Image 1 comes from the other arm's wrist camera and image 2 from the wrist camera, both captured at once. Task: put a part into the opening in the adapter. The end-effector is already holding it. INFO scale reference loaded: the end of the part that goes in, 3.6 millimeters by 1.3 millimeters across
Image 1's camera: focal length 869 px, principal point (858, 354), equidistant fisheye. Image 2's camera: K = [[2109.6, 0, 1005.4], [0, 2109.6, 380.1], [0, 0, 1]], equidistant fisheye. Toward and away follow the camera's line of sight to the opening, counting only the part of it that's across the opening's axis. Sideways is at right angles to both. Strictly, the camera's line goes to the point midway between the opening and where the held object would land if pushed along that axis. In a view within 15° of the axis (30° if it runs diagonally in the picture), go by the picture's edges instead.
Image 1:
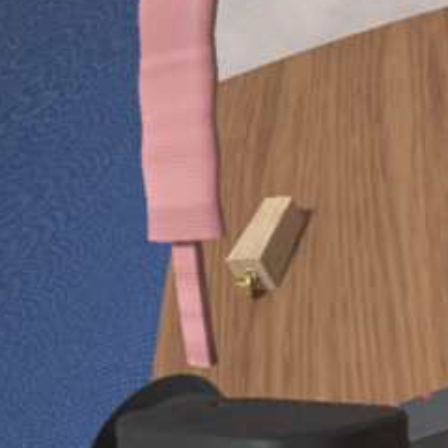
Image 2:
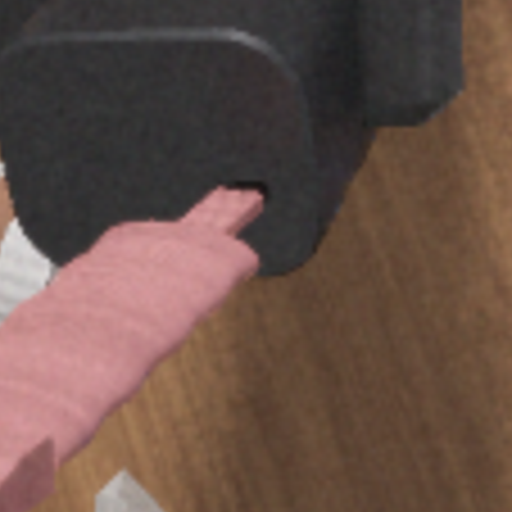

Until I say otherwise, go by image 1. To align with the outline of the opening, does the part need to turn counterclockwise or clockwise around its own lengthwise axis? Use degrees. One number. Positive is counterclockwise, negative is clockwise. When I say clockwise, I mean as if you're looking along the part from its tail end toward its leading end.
7

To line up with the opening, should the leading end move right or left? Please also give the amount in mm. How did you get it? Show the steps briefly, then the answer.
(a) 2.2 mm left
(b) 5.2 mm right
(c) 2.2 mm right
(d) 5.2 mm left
Leading end at (203, 364), opening at (225, 405)
Gap along the axis ≈ 3.9 mm
Pushed straight in, it lands at (204, 406)
Its miss has a component of 21.1 px left
Scale that way ≈ 9.77 px/mm
Offset = 21.1 / 9.77 = 2.2 mm
=> c

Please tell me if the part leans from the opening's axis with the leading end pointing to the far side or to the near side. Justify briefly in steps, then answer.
If it were straight, the part would be seen about 86° from end-on
It's seen about 77° from end-on
Its tail end leans 86 - 77 = 9° to the near side, so its leading end points to the far side
=> far side

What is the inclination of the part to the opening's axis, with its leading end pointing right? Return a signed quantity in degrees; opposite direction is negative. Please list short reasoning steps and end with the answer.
Leading end at (203, 364)
30 mm back along its center line: (176, 36)
If it were straight, that would be at (222, 45)
The difference has a component of 44.8 px left
At about 9.92 px/mm, that's 44.8 / 9.92 = 4.5 mm
Its tail end leans asin(4.5 / 30) = 9° that way, so its leading end points right
=> 9

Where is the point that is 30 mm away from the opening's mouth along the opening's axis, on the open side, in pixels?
(237, 87)

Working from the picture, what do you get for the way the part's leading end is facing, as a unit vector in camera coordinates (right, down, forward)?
[-0.03, 0.96, 0.28]

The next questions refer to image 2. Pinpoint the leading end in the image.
(239, 199)

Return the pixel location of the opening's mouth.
(242, 193)

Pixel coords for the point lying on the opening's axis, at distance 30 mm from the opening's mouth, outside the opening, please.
(100, 440)

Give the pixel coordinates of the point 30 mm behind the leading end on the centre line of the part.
(69, 353)

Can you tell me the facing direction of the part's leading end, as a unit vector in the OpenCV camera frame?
[0.00, -0.37, 0.93]

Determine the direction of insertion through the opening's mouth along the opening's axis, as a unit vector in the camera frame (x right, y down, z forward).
[0.00, -0.57, 0.82]

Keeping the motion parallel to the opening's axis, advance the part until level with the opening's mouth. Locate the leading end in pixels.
(255, 171)
